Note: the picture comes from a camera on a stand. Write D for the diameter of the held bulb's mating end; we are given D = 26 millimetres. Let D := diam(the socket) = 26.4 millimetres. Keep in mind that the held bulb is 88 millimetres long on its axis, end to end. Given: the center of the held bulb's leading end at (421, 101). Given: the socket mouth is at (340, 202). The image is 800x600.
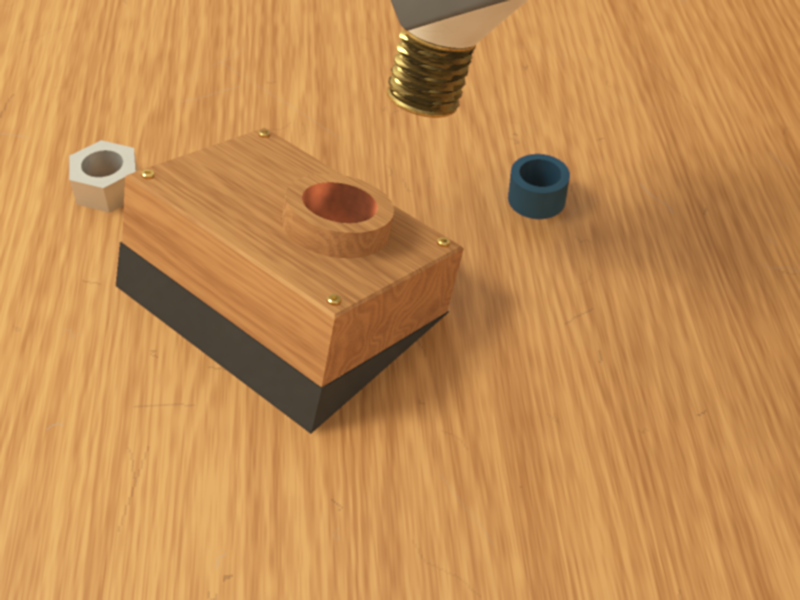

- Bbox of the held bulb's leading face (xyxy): [388, 85, 454, 117]
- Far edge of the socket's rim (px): (344, 183)
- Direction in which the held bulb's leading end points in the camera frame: [-0.23, 0.79, 0.56]
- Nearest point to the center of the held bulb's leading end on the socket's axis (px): (355, 113)
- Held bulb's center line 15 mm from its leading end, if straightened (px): (430, 60)
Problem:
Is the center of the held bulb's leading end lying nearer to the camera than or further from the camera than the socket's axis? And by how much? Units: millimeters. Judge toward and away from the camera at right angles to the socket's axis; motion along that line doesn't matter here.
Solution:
Further, 19.5 mm
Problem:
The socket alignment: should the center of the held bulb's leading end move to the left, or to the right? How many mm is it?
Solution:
Left, 20.7 mm
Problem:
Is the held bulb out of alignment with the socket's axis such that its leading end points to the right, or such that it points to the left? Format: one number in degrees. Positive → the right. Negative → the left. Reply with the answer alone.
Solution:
-2.5
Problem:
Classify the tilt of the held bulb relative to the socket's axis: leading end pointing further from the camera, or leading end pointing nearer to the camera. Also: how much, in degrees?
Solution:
Nearer, 0.8°
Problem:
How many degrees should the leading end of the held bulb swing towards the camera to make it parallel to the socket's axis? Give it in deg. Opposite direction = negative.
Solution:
-0.8
